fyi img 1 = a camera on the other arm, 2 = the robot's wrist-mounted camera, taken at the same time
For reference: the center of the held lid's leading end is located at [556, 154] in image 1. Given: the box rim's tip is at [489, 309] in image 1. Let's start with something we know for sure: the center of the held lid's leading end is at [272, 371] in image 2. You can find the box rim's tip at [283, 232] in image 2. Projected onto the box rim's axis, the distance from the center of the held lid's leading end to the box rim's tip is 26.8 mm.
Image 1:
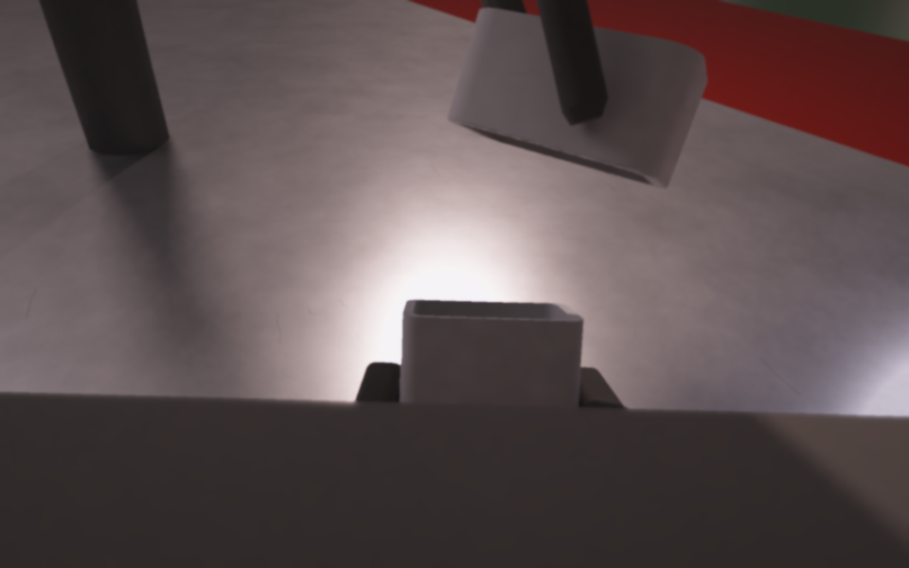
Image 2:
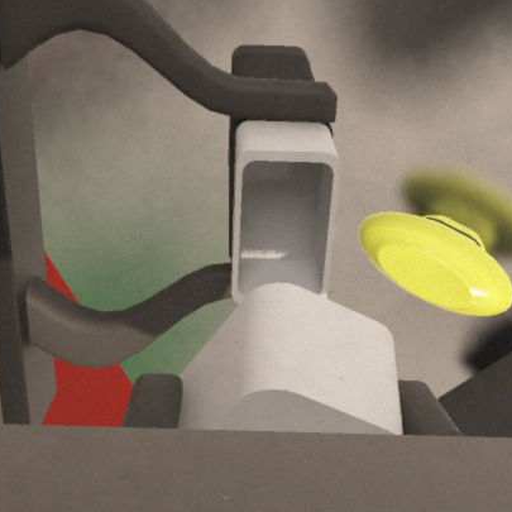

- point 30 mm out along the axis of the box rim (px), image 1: [497, 134]
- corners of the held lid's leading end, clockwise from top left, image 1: [435, 115], [654, 176], [670, 191], [488, 139]
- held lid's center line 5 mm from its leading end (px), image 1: [566, 124]
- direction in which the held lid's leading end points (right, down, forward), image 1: [-0.29, 0.94, 0.18]
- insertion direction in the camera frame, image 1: [-0.03, 0.99, 0.12]
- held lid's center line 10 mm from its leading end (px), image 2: [269, 429]
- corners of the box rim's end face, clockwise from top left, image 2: [237, 149], [342, 152], [326, 308], [231, 305]
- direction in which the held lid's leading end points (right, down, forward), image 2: [0.08, -0.67, 0.74]
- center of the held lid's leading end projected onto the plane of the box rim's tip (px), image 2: [265, 281]
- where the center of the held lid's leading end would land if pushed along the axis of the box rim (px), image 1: [547, 313]
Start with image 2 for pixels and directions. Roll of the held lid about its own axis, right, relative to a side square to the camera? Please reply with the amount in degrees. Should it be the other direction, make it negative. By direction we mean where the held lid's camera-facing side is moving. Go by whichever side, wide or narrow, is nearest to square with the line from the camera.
29
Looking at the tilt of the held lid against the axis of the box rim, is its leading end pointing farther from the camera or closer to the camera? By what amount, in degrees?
14° closer
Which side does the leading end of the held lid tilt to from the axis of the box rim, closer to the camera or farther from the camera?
closer
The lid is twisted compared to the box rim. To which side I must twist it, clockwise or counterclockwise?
Counterclockwise
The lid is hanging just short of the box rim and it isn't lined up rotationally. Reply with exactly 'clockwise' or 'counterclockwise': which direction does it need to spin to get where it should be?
counterclockwise
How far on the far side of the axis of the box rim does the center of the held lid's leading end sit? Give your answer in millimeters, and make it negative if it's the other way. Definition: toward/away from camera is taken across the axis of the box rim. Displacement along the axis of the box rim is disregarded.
9.2
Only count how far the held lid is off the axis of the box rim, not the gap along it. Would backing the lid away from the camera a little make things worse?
Yes
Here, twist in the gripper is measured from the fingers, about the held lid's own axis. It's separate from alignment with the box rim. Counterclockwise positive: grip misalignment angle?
-27°
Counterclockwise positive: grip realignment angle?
+27°
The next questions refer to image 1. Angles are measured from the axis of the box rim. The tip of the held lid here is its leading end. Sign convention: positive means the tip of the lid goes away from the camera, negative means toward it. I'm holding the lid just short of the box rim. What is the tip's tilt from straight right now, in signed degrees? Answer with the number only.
2
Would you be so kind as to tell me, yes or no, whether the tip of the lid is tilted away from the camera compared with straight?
Yes
